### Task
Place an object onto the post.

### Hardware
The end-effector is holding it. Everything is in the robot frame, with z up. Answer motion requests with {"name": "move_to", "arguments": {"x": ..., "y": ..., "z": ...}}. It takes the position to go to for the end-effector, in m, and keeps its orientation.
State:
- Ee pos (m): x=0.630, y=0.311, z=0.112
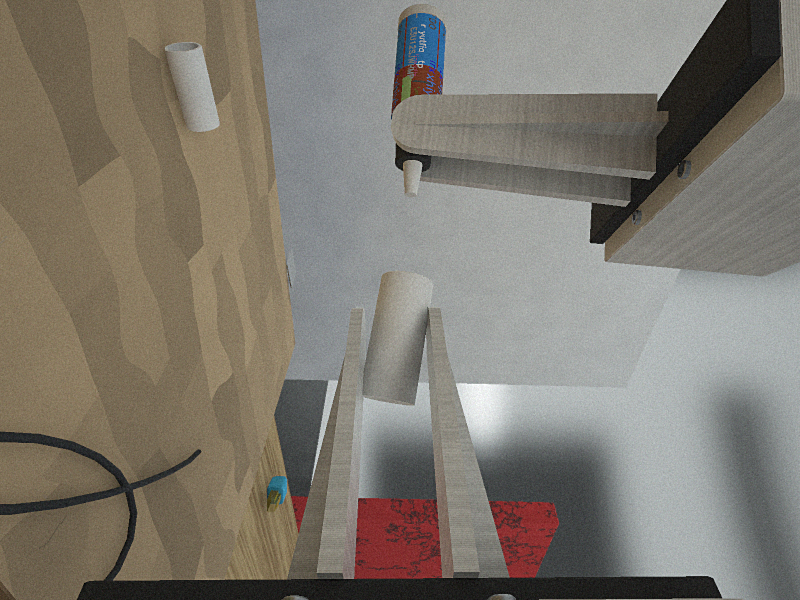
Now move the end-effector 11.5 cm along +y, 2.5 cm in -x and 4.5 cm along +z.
{"name": "move_to", "arguments": {"x": 0.605, "y": 0.426, "z": 0.157}}
